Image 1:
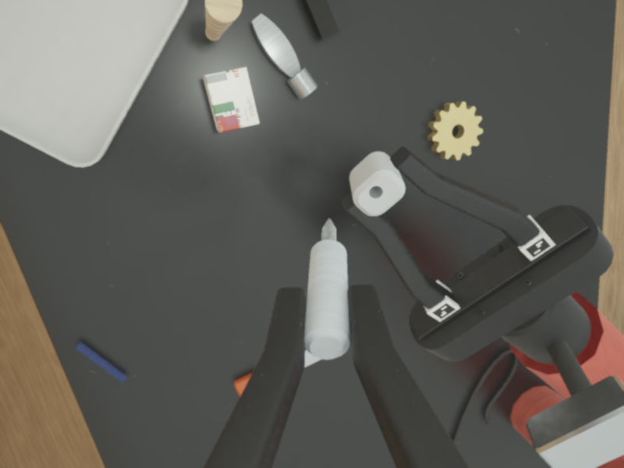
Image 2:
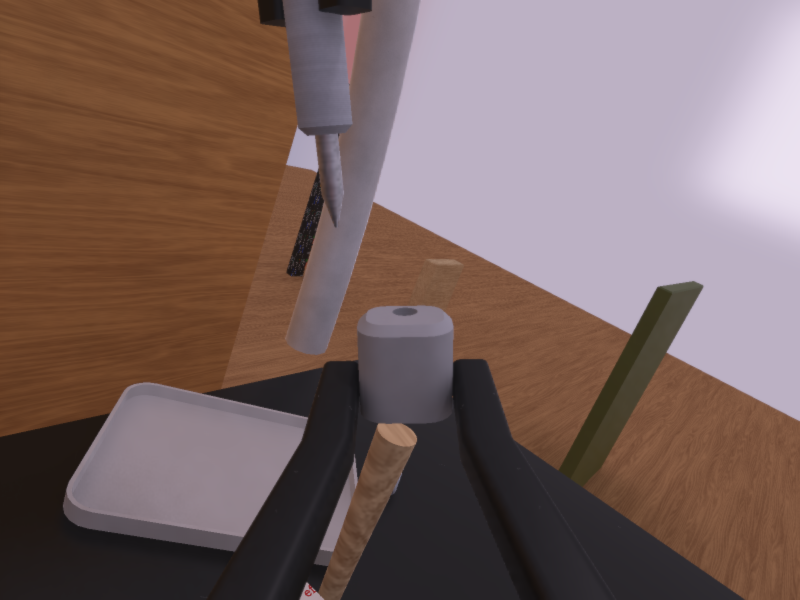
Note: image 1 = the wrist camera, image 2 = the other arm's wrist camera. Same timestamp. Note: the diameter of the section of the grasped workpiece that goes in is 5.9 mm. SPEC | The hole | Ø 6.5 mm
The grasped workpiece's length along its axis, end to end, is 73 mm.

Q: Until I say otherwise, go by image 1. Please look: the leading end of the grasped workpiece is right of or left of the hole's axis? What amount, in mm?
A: Left, 22.7 mm

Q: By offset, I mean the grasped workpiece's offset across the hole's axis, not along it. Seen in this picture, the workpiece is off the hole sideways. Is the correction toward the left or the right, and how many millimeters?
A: Toward the right, 22.7 mm

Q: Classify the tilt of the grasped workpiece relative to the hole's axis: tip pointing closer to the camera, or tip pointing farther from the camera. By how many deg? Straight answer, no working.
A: Closer, 2°

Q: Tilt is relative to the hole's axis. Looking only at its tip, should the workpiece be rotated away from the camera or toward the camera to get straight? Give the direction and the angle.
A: Away from the camera, 2°

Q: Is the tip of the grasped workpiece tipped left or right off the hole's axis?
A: Right

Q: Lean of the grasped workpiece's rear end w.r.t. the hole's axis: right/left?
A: Left

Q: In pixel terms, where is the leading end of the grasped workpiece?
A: x=329, y=219

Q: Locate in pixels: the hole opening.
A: x=375, y=192

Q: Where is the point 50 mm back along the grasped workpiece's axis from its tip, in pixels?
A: x=327, y=296

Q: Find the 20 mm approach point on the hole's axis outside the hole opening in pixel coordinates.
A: x=381, y=212

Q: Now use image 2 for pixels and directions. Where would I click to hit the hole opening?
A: x=405, y=311

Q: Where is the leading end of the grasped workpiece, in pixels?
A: x=336, y=227

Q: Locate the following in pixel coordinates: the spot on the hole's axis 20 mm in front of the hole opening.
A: x=403, y=234

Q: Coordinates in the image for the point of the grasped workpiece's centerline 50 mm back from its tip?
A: x=314, y=23

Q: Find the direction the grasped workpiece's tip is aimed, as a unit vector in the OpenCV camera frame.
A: [0.07, 0.95, 0.30]

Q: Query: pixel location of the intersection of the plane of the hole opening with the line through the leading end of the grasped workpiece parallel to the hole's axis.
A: x=340, y=296

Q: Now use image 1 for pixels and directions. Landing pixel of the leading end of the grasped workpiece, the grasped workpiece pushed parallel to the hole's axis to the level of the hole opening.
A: x=328, y=198

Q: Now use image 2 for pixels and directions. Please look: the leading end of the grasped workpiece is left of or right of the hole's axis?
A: Left

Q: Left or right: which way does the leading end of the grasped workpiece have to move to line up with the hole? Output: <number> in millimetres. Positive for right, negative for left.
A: 17.2

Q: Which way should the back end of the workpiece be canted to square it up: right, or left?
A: It should be canted right.

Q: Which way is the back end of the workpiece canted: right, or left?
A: It's canted left.
